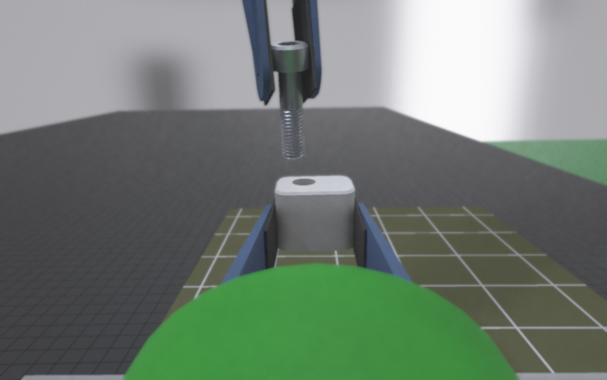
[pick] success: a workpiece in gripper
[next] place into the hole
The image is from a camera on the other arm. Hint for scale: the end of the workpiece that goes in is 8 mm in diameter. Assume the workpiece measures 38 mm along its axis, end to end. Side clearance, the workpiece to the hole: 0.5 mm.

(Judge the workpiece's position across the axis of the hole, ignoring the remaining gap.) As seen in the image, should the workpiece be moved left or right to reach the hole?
Right
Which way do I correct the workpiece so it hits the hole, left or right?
right
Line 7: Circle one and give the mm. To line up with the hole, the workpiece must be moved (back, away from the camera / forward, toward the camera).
Back, away from the camera, 5.5 mm
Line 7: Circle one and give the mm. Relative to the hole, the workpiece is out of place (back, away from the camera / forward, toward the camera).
Forward, toward the camera, 5.5 mm
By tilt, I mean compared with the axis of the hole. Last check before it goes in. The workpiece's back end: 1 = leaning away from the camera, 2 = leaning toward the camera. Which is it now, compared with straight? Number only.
2
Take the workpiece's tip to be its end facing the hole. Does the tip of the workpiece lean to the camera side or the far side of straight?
It leans to the far side, by 11°.
